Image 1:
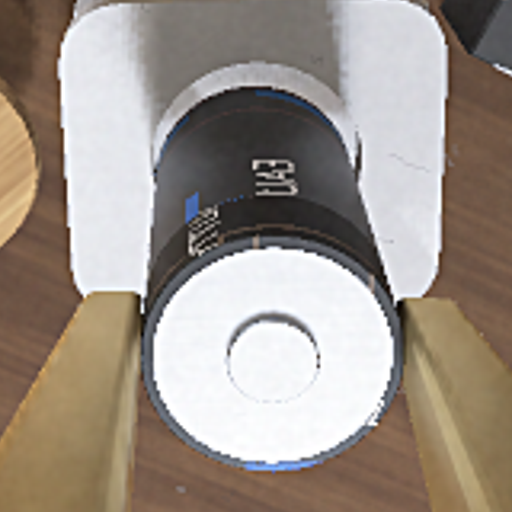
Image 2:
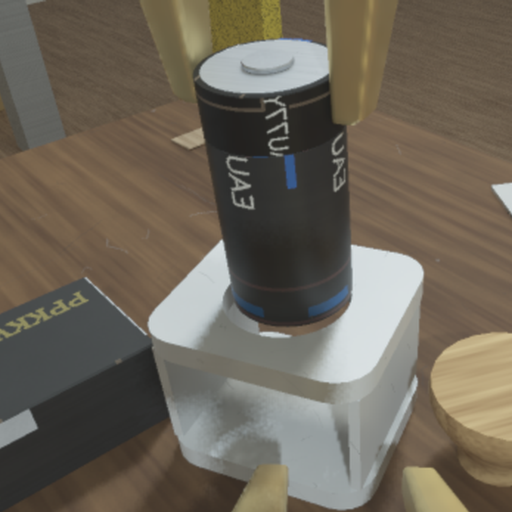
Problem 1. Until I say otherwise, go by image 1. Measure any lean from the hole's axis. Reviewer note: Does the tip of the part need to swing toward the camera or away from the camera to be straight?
The tip needs to swing 2° toward the camera.

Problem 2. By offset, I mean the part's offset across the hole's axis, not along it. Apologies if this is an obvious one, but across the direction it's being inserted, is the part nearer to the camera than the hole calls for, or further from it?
further

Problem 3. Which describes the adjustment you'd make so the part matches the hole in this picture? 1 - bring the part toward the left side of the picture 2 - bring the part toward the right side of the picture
2

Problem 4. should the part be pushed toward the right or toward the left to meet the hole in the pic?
toward the right
